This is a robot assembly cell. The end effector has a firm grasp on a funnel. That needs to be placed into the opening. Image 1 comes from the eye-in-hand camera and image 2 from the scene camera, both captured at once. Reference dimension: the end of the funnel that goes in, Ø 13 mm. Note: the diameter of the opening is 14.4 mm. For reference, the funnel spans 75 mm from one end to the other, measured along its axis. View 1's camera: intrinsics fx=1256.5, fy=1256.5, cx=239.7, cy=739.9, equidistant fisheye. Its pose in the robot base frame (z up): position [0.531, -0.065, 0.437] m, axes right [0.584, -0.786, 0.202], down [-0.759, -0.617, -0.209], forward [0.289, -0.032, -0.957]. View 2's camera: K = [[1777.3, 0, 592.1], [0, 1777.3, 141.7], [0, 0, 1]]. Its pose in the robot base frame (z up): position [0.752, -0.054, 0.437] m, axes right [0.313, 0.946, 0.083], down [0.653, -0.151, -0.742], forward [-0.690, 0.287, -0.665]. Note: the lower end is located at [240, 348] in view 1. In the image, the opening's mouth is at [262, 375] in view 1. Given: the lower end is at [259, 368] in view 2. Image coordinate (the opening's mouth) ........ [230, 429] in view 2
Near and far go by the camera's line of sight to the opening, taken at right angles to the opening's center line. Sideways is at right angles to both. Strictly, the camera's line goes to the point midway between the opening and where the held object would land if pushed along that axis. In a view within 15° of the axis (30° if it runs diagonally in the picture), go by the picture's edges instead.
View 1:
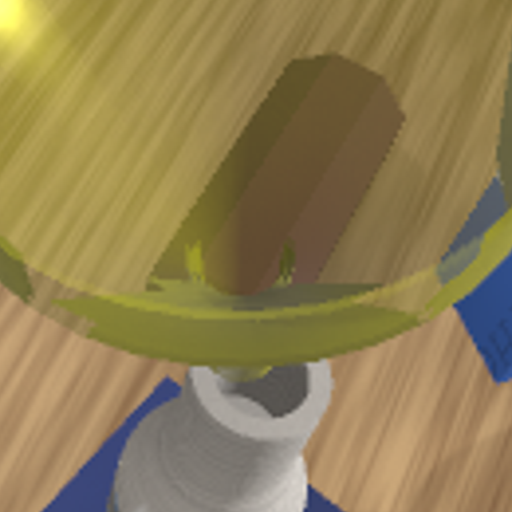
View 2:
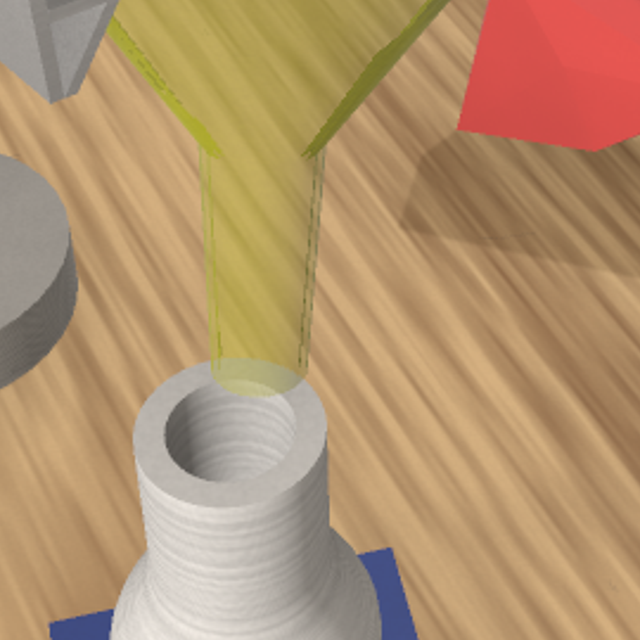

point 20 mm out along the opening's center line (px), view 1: [295, 305]
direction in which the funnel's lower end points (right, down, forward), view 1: [0.00, 0.10, 1.00]
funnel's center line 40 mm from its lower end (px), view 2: [263, 40]
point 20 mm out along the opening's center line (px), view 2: [220, 307]
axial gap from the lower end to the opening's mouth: 6 mm
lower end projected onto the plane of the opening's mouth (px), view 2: [262, 406]
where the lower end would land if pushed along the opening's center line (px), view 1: [231, 370]
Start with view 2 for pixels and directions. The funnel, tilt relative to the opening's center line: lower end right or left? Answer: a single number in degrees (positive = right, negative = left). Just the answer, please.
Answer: -4
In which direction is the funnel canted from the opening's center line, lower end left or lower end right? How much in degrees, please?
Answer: left, 4°
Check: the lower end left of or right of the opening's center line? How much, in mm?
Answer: right, 4 mm
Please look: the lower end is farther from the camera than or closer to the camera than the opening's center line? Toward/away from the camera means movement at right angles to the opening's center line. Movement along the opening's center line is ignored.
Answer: farther
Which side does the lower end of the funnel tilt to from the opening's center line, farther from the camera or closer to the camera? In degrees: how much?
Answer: closer, 13°
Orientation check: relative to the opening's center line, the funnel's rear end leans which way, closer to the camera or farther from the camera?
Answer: farther
